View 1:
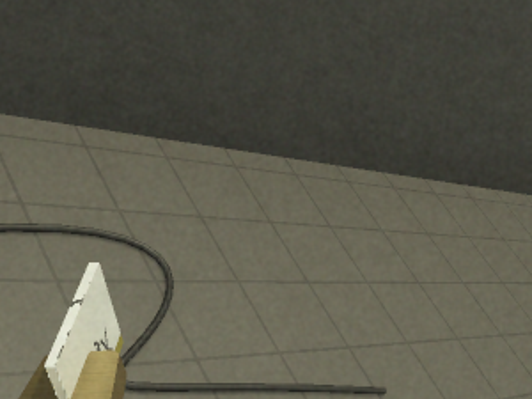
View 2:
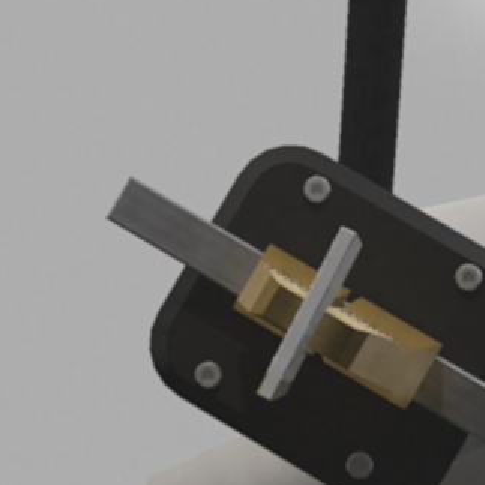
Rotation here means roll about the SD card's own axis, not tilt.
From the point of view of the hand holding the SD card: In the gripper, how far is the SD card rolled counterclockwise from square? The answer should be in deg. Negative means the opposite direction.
-3
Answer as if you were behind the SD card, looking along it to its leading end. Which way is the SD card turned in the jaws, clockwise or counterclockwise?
Clockwise
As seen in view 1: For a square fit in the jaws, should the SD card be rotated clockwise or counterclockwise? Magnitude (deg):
3 degrees counterclockwise
